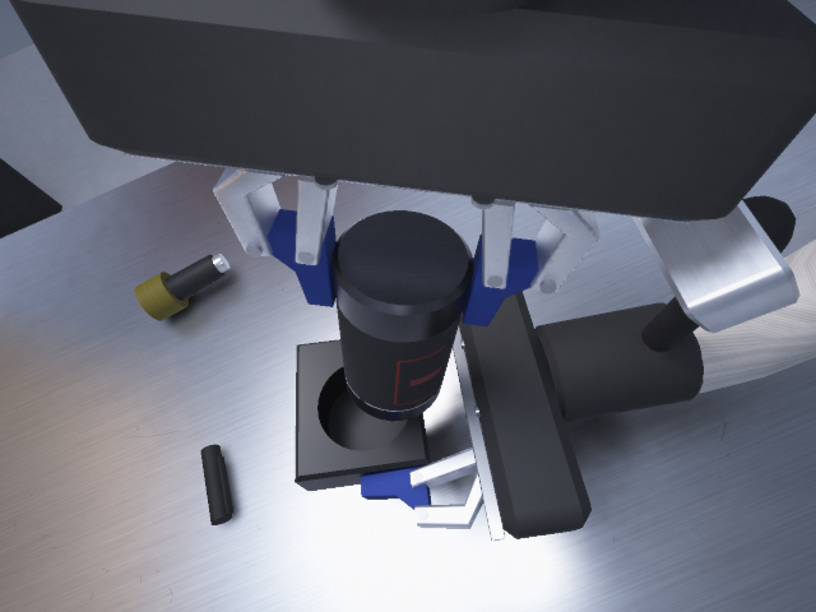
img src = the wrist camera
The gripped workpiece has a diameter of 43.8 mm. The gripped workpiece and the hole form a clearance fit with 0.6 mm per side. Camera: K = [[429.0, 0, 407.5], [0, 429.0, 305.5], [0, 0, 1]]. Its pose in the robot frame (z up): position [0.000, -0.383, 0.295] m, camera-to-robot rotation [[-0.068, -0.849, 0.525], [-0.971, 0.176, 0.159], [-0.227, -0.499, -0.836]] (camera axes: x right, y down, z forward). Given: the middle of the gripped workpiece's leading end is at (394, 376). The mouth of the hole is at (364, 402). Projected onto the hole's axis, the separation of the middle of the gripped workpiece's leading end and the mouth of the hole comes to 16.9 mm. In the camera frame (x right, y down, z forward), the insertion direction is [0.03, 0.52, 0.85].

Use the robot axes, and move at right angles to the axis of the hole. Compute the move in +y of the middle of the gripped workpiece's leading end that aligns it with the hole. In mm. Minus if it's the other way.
15
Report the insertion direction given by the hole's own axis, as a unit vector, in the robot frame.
[0.00, 0.20, -0.98]
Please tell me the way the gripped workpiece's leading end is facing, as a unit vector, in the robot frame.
[-0.09, 0.29, -0.95]
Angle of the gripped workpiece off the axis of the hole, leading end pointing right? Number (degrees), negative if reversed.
-7
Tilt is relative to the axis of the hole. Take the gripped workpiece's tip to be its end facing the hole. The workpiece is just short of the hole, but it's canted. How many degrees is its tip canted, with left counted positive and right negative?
+7°
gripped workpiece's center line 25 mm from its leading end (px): (396, 347)
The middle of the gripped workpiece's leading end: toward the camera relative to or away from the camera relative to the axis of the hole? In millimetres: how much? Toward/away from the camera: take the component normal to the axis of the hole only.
2 mm away
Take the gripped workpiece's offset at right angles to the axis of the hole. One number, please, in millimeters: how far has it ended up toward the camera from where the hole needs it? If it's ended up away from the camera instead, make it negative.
-2 mm
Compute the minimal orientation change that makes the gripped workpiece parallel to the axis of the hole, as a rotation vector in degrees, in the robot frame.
[-6, -5, -1]
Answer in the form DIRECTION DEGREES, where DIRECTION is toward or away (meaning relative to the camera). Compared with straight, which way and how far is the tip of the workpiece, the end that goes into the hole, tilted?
toward 4
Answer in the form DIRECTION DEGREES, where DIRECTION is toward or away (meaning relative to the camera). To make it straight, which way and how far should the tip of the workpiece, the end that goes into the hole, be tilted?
away 4
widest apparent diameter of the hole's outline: 95 px
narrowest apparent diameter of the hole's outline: 88 px
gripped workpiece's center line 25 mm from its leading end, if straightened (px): (390, 352)
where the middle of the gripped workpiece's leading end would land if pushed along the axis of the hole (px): (396, 389)
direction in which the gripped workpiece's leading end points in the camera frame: [-0.06, 0.60, 0.80]
